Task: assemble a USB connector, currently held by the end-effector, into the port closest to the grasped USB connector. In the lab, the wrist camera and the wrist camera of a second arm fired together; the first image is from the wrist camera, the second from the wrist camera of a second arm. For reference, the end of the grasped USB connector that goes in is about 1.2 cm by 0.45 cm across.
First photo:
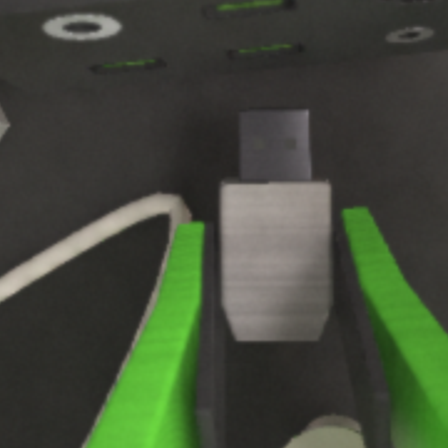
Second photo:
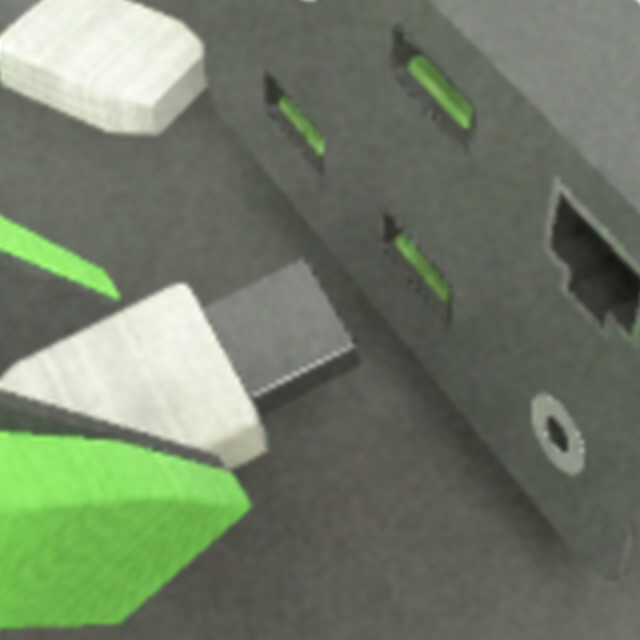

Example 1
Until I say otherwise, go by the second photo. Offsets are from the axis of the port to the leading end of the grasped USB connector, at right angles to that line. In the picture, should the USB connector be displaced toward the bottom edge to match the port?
No
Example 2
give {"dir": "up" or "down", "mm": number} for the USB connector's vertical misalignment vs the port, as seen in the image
{"dir": "down", "mm": 1}
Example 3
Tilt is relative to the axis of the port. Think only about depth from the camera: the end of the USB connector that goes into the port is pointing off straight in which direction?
Toward the camera
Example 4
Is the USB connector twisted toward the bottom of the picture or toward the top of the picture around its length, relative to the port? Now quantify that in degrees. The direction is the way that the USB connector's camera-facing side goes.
down, 6°
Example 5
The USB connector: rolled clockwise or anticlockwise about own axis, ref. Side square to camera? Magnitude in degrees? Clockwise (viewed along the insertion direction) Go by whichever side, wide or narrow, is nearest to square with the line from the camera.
anticlockwise, 30°
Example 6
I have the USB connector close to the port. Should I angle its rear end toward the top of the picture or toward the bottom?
Top
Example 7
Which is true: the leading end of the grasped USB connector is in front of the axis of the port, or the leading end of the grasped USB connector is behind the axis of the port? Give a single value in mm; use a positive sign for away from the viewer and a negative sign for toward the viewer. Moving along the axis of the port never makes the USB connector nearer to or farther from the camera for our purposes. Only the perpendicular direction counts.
0
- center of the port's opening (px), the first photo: [265, 51]
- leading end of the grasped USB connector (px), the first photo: [274, 109]
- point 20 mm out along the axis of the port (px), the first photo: [276, 166]
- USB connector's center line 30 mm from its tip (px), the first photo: [276, 290]
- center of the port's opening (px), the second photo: [415, 266]
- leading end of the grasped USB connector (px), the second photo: [333, 311]
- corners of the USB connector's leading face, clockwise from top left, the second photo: [304, 256], [357, 345], [362, 366], [311, 278]
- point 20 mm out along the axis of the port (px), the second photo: [246, 338]
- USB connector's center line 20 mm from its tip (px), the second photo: [156, 399]
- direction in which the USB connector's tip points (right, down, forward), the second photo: [0.88, -0.45, 0.13]
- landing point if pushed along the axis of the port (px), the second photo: [417, 275]
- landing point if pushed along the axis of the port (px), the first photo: [268, 52]
